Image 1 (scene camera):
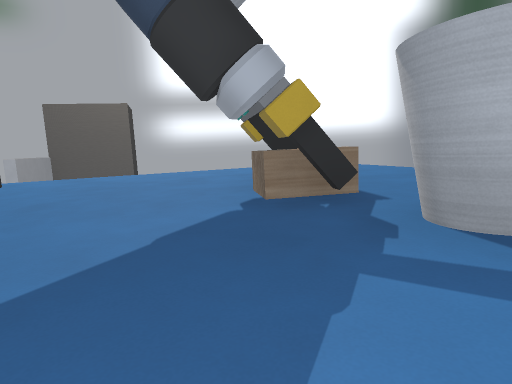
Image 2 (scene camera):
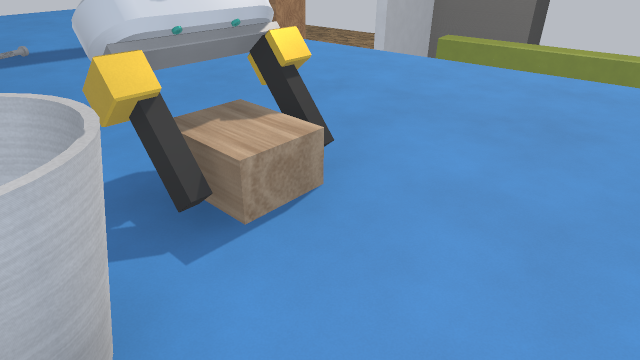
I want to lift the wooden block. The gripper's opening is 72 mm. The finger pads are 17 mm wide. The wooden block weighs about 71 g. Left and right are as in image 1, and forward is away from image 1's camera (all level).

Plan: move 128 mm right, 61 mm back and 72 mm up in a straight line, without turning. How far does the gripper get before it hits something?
About 19 mm
